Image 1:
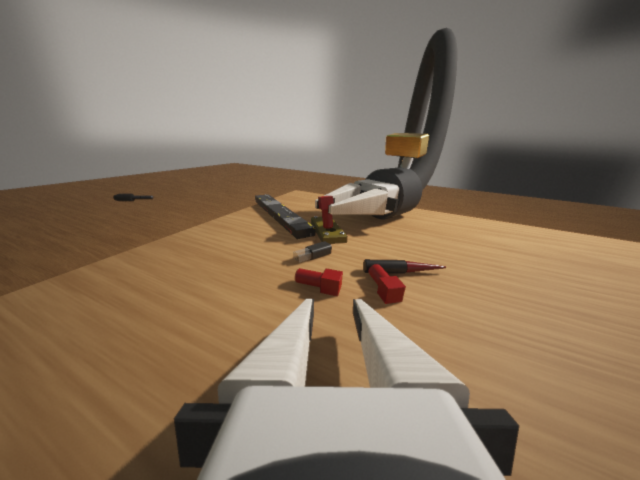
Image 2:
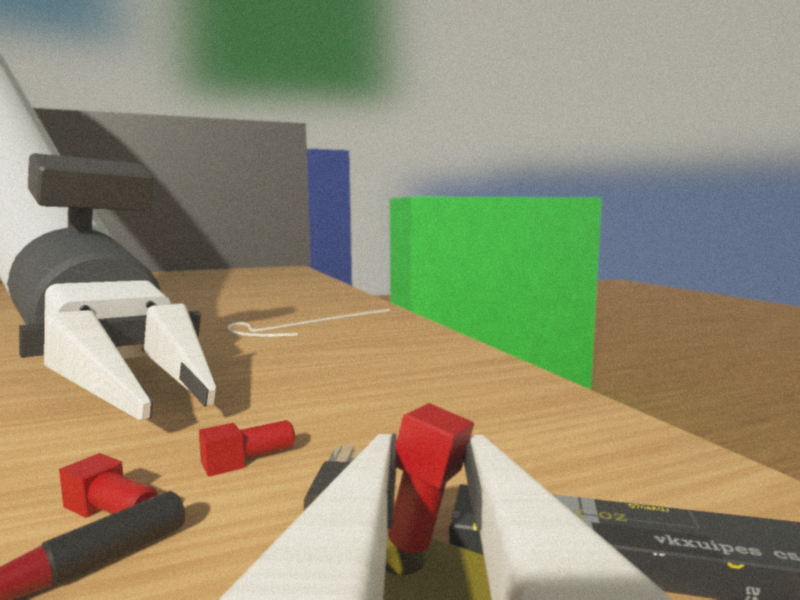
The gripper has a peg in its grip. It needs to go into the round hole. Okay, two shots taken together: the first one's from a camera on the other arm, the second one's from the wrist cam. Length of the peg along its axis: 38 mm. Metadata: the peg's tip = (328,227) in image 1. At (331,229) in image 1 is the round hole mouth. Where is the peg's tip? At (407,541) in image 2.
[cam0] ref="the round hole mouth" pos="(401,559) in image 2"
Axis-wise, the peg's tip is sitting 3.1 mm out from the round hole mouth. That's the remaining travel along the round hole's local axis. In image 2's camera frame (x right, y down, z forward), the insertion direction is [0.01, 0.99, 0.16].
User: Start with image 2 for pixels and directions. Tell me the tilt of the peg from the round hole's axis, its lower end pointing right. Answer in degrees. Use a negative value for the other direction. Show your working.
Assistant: Lower end at (407,541)
30 mm back along its center line: (433,444)
If it were straight, that would be at (407,440)
The difference has a component of 25.7 px right
At about 3.7 px/mm, that's 25.7 / 3.7 = 6.9 mm
Its top leans asin(6.9 / 30) = 13° that way, so its lower end points left
Final answer: -13

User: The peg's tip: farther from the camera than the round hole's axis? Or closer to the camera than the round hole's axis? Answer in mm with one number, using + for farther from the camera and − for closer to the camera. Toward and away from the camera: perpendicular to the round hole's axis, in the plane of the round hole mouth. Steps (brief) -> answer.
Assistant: Image 2: lower end at (407,541), round hole at (401,559)
Image 1: lower end at (328,227), round hole at (331,229)
Let g be the gap along the axis, d the offset away from image 2's camera, and s the offset to the right in image 2
s ≈ 1.6 mm
In image 2 it looks 4.4 mm out along the axis: 0.81 g + 0.58 d = 4.4
In image 1 it looks 2.4 mm out along the axis: 0.93 g - 0.27 d + 0.26 s = 2.4
Solving: g = 3.1 mm, d = 3.3 mm
Final answer: 3.3

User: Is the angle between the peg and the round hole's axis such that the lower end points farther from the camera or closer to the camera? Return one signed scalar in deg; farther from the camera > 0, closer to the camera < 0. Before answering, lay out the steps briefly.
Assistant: If it were straight, the peg would be seen about 56° from end-on
It's seen about 56° from end-on
Its top leans 56 - 56 = 0°
Final answer: 0
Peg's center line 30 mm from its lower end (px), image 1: (325,202)
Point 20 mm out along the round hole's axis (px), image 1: (332,214)
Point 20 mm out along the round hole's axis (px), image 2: (401,492)
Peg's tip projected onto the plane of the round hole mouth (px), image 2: (407,552)
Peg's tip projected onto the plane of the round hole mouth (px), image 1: (328,230)

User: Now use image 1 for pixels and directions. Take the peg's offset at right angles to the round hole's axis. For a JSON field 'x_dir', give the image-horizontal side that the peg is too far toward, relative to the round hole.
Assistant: left

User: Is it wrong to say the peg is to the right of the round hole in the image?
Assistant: Yes
